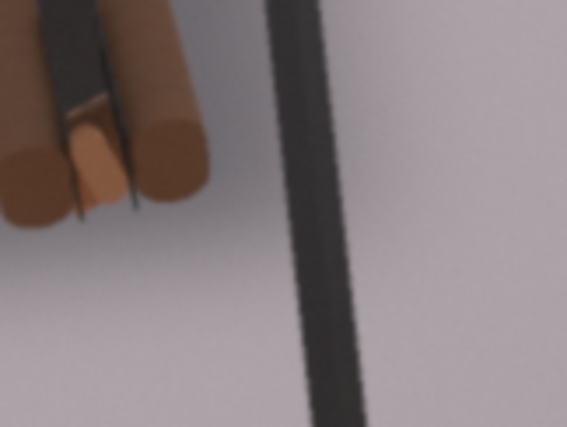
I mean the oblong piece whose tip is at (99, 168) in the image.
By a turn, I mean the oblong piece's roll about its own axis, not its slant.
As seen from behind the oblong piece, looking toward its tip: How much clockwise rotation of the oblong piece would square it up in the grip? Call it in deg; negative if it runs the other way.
-18

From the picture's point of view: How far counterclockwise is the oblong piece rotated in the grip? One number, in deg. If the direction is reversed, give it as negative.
18

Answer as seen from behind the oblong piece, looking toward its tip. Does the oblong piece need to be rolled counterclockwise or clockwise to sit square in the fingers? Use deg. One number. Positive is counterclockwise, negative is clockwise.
18

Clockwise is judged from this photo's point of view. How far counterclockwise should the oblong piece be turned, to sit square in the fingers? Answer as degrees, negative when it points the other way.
-18
